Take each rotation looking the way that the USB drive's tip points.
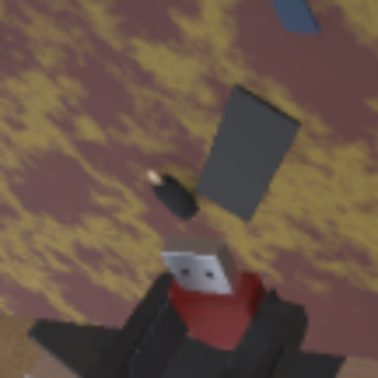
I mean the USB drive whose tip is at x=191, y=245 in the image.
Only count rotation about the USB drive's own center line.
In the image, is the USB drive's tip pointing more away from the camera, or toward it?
toward
